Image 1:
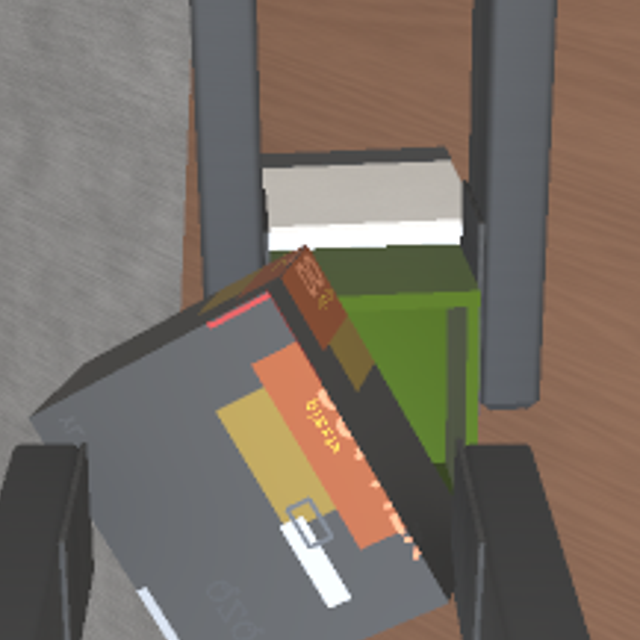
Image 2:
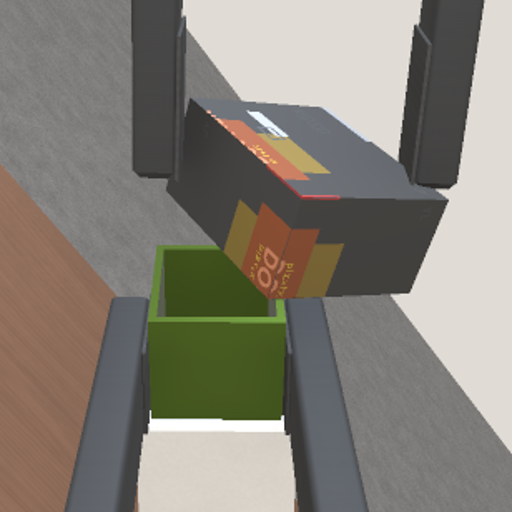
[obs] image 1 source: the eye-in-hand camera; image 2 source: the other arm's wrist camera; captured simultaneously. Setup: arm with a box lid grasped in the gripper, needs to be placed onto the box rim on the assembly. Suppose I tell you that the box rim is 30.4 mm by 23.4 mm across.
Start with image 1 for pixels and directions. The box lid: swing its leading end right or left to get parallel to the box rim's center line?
left
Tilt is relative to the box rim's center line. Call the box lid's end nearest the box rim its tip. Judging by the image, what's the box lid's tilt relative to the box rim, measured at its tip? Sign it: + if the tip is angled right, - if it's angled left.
15°
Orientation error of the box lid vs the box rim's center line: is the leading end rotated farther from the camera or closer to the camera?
farther
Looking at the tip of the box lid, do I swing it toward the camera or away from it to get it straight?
Toward
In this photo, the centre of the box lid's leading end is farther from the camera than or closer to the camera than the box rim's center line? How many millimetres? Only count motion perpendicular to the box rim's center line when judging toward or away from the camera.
closer, 2 mm
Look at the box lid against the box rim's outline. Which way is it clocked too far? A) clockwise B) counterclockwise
B
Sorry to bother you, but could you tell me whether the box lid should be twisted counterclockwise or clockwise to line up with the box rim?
Clockwise
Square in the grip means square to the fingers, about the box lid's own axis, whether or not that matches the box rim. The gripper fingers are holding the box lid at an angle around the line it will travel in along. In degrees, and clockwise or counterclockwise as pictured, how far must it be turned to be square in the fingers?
31 degrees, clockwise
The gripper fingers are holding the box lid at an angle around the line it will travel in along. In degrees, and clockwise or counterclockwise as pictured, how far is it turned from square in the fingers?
31 degrees, counterclockwise
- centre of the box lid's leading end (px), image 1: (276,446)
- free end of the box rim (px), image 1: (376,421)
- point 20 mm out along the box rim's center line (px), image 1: (392,489)
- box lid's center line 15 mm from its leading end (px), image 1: (243,497)
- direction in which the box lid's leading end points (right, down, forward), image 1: [0.26, -0.39, 0.88]
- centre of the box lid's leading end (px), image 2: (283,241)
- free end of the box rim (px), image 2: (216,281)
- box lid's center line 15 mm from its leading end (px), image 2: (310,164)
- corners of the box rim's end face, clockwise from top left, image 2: (156,245), (277,245), (286,322), (147,322)
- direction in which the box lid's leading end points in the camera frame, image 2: [-0.25, 0.82, 0.51]
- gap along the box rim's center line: 8 mm
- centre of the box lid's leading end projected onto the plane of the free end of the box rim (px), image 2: (282,282)
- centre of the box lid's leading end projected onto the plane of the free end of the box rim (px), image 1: (274,420)
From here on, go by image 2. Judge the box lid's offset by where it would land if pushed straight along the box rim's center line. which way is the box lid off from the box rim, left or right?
right
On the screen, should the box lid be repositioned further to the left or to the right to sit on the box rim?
It should be repositioned further to the left.
